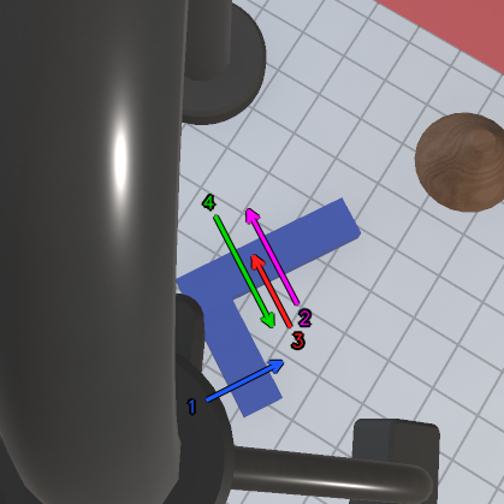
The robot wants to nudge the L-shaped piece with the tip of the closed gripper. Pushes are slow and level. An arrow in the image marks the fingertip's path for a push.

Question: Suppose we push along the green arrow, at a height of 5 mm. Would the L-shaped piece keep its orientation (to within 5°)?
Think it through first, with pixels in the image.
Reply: The push goes from (216, 217) to (271, 325).
In the image, it goes mostly down.
The center of mass is at (257, 294).
The push's line passes through the center of mass.
Pushing down, through the center of mass, slides it with almost no turn.
Answer: Yes.
